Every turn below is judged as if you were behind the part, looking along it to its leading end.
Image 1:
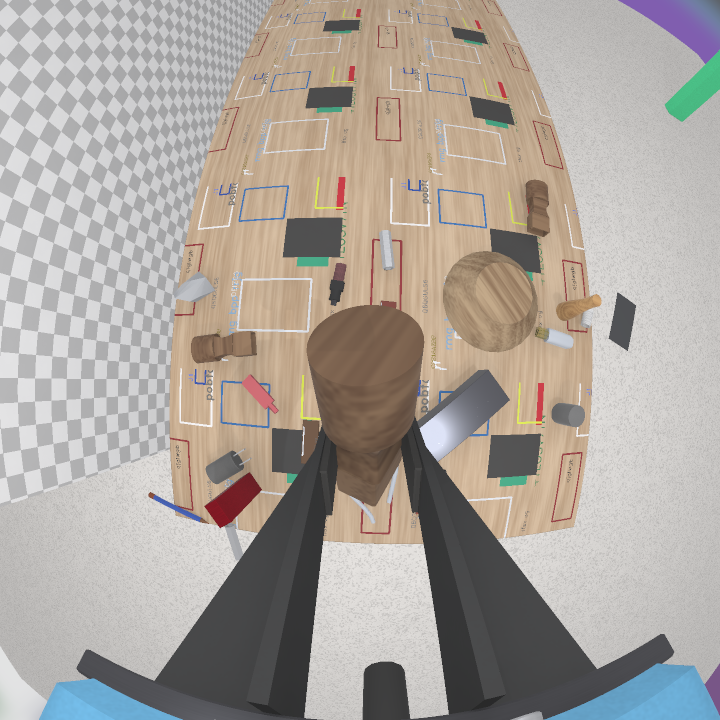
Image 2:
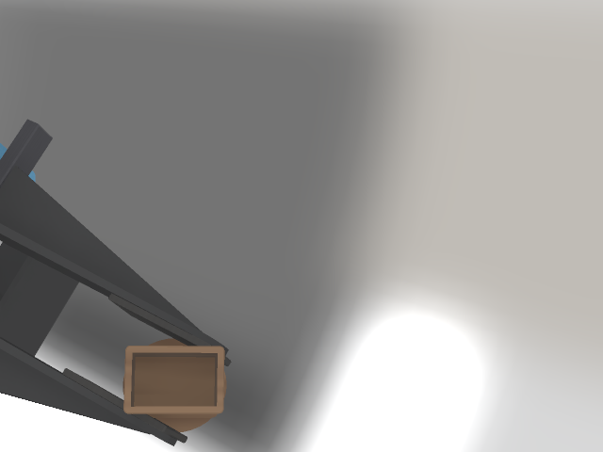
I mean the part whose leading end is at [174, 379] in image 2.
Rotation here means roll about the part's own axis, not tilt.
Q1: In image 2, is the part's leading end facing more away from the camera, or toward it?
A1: Toward
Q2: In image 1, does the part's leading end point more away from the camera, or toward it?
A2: Away
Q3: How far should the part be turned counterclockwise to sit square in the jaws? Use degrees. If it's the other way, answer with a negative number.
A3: 29
